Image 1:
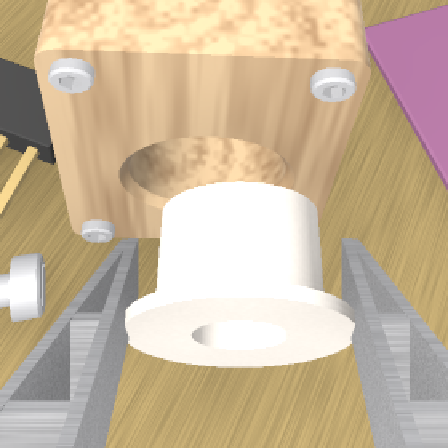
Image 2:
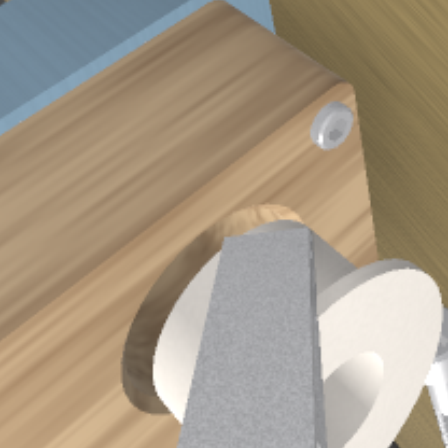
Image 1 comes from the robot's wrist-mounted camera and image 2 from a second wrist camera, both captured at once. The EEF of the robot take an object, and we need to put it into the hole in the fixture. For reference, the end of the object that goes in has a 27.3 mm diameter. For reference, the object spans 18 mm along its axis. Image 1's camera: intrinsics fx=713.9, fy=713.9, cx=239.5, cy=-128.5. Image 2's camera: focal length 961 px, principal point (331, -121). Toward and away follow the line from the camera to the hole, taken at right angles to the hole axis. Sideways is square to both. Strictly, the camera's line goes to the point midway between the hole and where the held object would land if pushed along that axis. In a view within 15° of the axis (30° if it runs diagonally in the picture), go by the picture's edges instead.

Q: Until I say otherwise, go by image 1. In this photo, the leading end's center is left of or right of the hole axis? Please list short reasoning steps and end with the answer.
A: Leading end at (240, 216), hole at (207, 179)
Gap along the axis ≈ 6.6 mm
Pushed straight in, it lands at (240, 179)
Its miss has a component of 32.9 px right
Scale that way ≈ 5.48 px/mm
Offset = 32.9 / 5.48 = 6.0 mm
Final answer: Right
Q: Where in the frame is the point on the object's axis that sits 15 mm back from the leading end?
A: (240, 312)
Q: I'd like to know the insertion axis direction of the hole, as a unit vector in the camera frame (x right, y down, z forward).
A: [0.00, -0.67, 0.74]
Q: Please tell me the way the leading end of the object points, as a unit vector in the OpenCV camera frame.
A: [0.00, -0.67, 0.74]
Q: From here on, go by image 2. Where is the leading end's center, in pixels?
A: (242, 314)
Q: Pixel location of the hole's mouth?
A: (222, 308)
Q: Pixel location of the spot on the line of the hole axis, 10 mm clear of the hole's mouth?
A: (268, 355)
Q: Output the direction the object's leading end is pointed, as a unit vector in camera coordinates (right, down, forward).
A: [-0.68, -0.32, 0.66]
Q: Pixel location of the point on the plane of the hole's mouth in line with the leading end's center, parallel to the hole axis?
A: (211, 284)
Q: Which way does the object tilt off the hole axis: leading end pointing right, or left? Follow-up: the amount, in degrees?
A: 0°
